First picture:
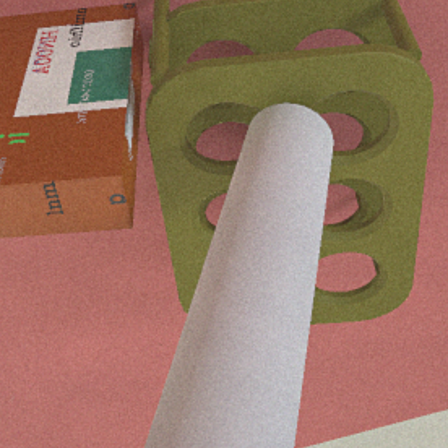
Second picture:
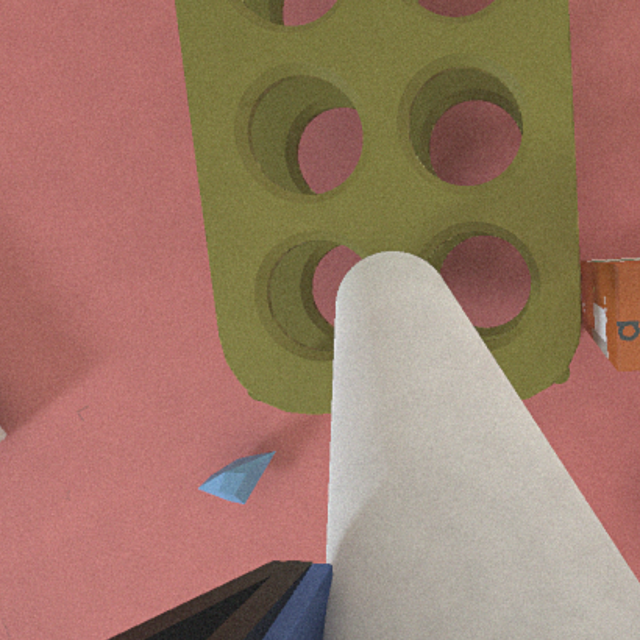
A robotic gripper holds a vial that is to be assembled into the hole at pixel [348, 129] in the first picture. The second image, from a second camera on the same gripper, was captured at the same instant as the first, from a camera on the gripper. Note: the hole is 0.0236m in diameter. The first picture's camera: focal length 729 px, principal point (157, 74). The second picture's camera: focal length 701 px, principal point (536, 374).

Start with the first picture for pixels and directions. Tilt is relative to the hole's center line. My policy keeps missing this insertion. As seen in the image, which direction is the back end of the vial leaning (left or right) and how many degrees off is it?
Left, 11 degrees
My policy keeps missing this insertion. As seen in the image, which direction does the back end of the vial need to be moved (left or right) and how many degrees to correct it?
Right, 11 degrees
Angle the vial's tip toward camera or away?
toward
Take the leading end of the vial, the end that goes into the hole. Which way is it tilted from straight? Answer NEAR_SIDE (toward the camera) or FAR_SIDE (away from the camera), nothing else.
FAR_SIDE
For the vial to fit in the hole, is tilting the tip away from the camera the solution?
No
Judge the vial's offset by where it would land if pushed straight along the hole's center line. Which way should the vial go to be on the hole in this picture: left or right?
right
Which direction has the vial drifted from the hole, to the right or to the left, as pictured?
It has drifted to the left.
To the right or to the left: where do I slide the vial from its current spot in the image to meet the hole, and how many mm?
To the right, 16 mm
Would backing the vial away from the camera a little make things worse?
No
